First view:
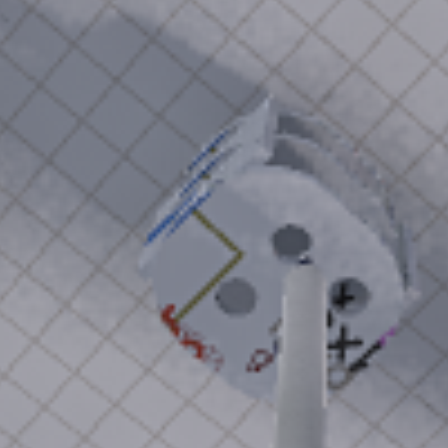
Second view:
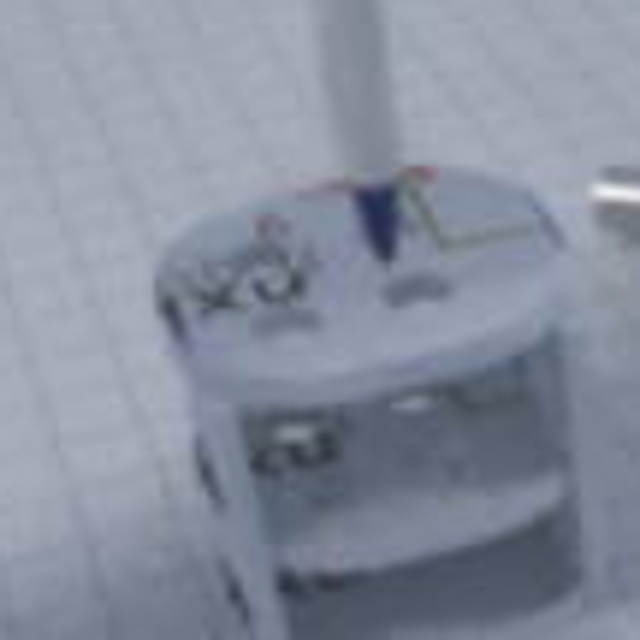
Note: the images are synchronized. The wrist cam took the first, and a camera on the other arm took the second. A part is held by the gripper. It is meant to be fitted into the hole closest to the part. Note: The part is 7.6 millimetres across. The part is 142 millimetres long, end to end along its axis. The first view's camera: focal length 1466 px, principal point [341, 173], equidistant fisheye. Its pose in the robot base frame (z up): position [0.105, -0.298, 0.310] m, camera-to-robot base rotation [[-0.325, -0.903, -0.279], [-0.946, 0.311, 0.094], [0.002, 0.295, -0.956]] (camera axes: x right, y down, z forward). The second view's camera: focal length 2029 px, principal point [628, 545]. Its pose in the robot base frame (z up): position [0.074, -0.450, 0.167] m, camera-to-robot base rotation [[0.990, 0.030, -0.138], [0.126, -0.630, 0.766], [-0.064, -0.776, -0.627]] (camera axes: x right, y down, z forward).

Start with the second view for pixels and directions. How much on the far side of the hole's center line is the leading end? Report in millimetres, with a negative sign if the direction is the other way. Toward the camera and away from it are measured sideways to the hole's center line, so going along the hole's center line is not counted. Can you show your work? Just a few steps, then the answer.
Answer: The second view: leading end at [391, 286], hole at [417, 292]
The first view: leading end at [306, 255], hole at [291, 244]
Let g be the gap along the axis, d the offset away from the second view's camera, and s the offset to the right in the second view
s ≈ -2.8 mm
In the second view it looks 1.1 mm out along the axis: 0.86 g + 0.52 d = 1.1
In the first view it looks 3.0 mm across the axis (right is positive): -0.75 d - 0.66 s = 3.0
Solving: g = 2.2 mm, d = -1.5 mm
=> -1.5

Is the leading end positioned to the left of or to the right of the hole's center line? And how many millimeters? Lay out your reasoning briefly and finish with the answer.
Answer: Leading end at [391, 286], hole at [417, 292]
Gap along the axis ≈ 2.2 mm
Pushed straight in, it lands at [394, 303]
Its miss has a component of 25.2 px left
Scale that way ≈ 8.88 px/mm
Offset = 25.2 / 8.88 = 2.8 mm
=> 2.8 mm left
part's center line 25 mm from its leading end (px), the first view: [304, 305]
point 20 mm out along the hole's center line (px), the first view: [287, 282]
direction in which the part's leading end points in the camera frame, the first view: [-0.01, -0.29, 0.96]
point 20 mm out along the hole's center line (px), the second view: [393, 133]
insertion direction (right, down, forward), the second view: [0.06, 0.78, 0.63]
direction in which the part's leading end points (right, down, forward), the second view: [0.07, 0.77, 0.63]
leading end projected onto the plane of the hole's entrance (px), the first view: [306, 251]

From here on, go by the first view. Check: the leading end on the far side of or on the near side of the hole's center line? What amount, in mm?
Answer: 1.2 mm to the far side
